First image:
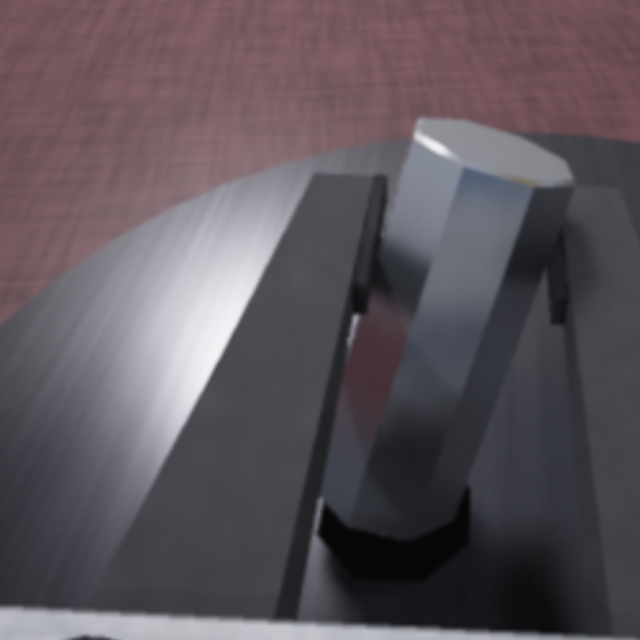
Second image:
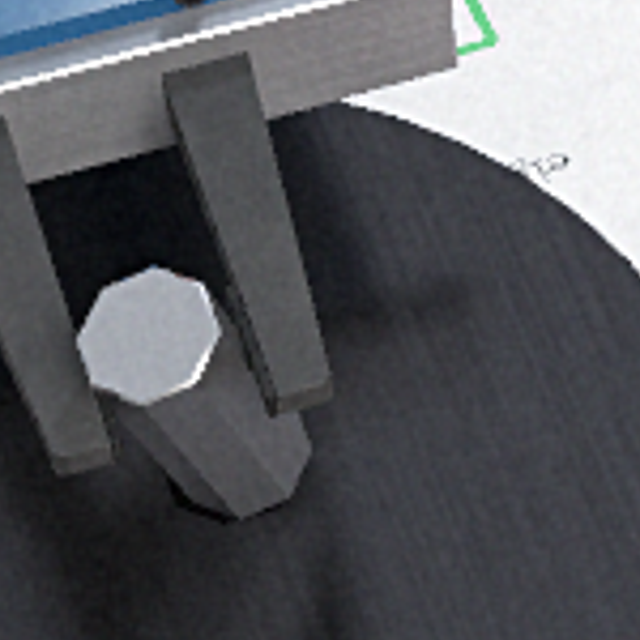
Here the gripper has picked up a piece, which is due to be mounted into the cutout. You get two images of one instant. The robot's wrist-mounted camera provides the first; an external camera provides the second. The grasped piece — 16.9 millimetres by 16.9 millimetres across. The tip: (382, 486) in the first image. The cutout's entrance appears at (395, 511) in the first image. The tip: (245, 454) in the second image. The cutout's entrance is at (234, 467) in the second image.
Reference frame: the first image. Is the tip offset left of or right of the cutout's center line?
Left

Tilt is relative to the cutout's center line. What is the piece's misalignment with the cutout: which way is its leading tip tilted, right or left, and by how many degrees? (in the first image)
Left, 16.2 degrees

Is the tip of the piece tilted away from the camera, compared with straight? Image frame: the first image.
No

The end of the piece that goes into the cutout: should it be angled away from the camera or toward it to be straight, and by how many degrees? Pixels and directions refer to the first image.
Away from the camera, 14.4°

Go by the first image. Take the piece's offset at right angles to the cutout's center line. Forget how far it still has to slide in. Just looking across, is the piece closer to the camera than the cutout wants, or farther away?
farther away

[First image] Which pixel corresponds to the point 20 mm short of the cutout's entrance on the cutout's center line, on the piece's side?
(395, 393)

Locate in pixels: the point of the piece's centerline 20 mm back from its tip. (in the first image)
(431, 340)

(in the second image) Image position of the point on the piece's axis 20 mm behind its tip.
(201, 401)

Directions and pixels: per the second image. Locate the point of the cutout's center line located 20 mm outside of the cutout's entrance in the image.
(216, 367)

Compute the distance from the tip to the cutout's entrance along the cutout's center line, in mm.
3.1

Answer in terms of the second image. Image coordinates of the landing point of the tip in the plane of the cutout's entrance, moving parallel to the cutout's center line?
(248, 469)

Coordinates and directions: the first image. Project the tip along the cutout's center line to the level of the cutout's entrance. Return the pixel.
(383, 502)
